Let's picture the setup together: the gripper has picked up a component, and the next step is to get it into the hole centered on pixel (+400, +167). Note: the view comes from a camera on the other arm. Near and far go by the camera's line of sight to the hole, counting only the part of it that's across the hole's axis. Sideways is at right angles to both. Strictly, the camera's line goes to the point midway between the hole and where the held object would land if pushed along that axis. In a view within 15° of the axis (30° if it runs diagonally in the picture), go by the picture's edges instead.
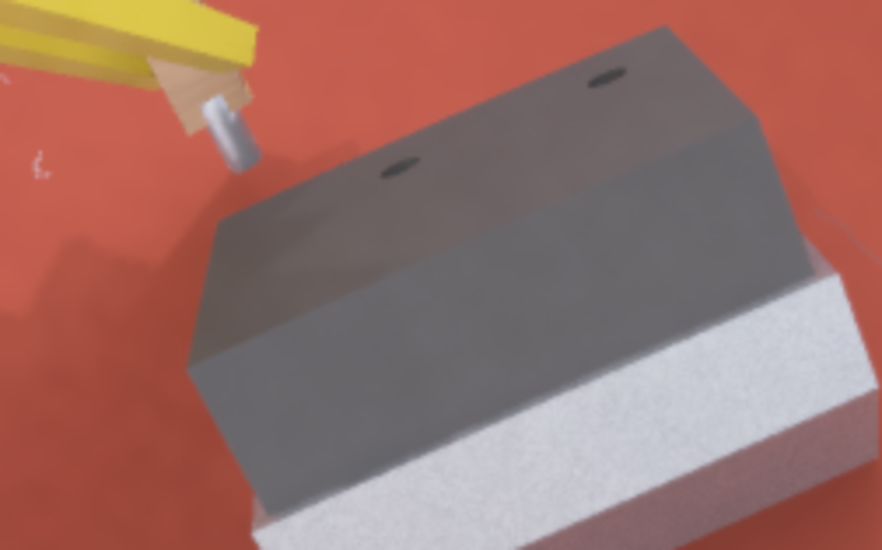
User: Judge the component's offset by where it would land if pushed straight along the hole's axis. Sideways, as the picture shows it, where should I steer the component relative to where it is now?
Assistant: Further right
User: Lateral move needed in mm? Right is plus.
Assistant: 18 mm
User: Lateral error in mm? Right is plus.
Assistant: -18 mm
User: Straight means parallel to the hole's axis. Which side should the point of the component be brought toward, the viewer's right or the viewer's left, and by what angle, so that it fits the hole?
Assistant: The viewer's left, 3°
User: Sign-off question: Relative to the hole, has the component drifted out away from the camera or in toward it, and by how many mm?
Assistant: Out away from the camera, 24 mm
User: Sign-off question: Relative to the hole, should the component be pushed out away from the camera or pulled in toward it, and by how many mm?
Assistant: In toward the camera, 24 mm
